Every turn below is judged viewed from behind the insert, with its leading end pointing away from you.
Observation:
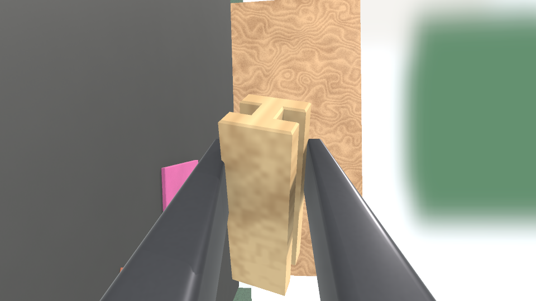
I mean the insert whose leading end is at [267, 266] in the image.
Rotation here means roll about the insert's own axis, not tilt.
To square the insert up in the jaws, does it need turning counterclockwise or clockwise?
counterclockwise
